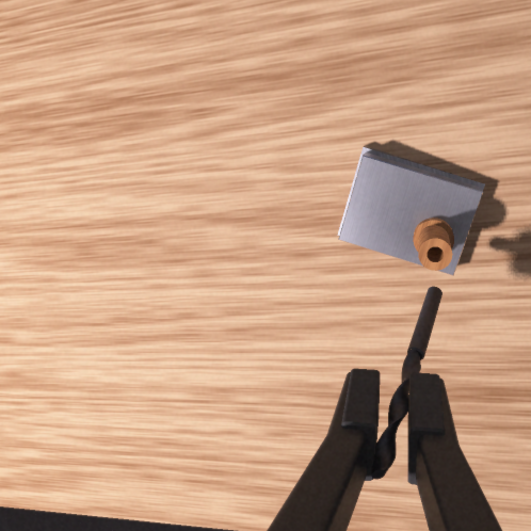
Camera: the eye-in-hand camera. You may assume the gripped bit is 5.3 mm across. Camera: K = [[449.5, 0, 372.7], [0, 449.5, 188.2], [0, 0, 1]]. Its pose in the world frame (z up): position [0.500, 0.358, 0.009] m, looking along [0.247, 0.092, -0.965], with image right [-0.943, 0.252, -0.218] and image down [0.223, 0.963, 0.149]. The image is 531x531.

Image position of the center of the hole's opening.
x=435, y=254
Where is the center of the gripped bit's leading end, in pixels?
x=435, y=291
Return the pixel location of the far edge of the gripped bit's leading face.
x=436, y=296
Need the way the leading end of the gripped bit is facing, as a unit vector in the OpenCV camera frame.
[0.31, -0.45, 0.83]
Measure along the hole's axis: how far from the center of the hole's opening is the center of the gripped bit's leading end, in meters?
0.0026 m
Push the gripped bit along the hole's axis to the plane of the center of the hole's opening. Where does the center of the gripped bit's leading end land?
x=435, y=288
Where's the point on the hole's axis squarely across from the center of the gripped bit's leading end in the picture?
x=435, y=257
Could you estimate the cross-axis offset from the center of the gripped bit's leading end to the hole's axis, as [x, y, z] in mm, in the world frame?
[-3.1, -12.2, 0.5]
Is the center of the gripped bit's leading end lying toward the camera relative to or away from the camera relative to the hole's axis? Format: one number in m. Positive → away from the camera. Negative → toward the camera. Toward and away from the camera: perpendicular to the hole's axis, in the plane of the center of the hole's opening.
0.0126
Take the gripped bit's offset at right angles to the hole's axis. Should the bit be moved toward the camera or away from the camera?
toward the camera
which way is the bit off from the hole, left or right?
left
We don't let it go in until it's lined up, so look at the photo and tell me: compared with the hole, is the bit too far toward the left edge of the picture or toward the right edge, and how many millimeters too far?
Toward the left edge, 1.2 mm
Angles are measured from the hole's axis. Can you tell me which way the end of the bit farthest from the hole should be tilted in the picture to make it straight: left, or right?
Right
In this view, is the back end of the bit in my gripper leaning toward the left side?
Yes
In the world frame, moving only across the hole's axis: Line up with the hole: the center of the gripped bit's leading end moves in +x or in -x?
-x
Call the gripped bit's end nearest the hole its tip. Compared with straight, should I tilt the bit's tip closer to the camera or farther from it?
Farther from the camera.
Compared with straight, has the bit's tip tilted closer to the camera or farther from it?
Closer to the camera.
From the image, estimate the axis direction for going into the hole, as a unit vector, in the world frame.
[0.11, -0.07, -0.99]
